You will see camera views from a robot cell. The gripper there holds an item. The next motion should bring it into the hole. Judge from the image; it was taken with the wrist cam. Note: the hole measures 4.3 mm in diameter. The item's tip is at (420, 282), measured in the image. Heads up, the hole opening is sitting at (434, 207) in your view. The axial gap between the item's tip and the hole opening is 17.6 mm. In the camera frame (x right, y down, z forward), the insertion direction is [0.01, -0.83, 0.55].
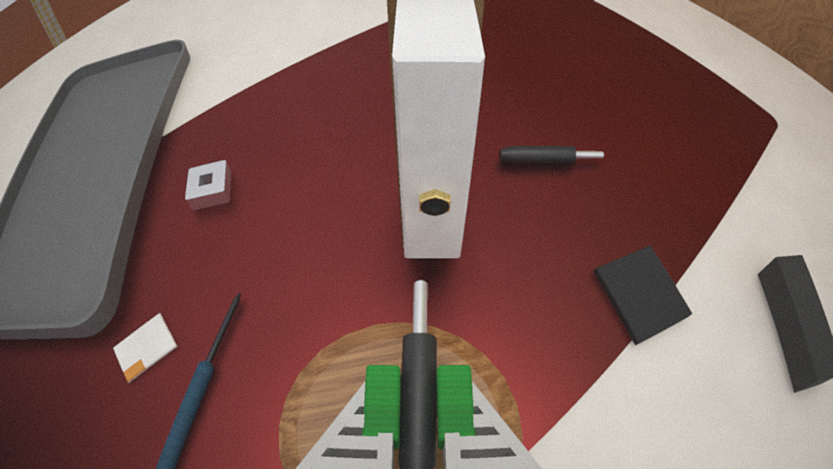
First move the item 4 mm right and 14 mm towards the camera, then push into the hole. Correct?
Yes. It's already straight, so go ahead.
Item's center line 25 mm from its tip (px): (419, 362)
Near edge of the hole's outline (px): (434, 202)
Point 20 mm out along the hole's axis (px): (436, 266)
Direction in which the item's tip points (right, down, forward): [0.02, -0.82, 0.57]
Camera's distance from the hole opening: 13.3 cm
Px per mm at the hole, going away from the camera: 2.1
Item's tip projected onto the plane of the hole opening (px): (420, 233)
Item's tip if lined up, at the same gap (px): (435, 259)
